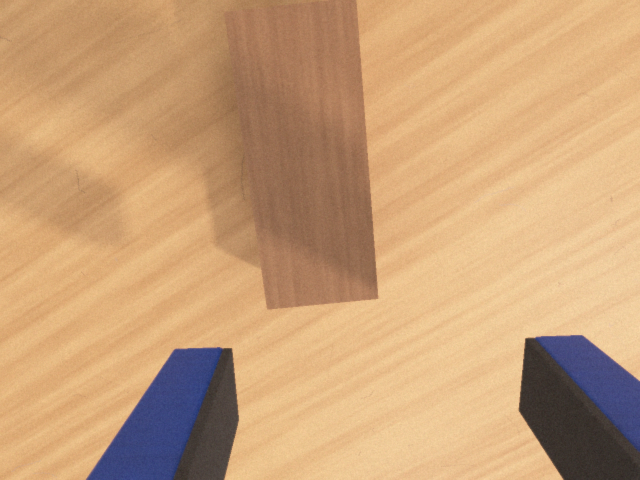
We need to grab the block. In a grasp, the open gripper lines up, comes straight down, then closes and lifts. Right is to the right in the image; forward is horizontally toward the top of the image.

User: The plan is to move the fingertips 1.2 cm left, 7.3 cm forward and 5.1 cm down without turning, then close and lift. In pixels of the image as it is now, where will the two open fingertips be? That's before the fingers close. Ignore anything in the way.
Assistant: (208, 24) and (426, 16)

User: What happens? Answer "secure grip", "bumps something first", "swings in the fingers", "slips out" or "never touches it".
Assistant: secure grip
